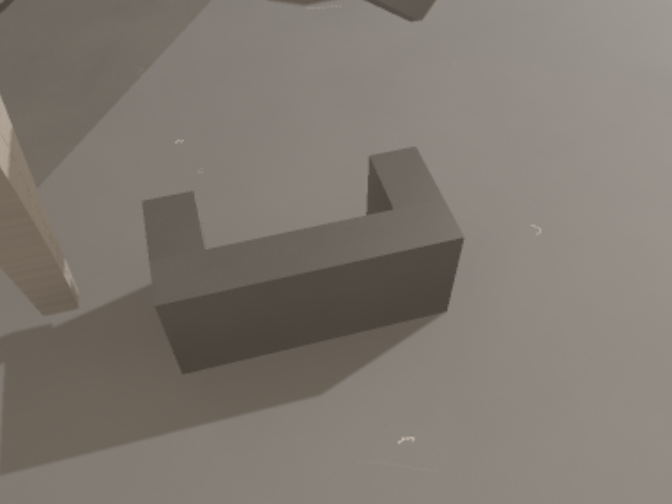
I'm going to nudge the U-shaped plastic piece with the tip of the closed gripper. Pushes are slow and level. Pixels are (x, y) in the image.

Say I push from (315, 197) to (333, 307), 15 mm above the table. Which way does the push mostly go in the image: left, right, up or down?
down

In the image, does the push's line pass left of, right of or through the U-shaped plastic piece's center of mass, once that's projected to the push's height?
Right of it

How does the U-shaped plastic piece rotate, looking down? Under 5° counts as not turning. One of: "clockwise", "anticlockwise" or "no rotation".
clockwise
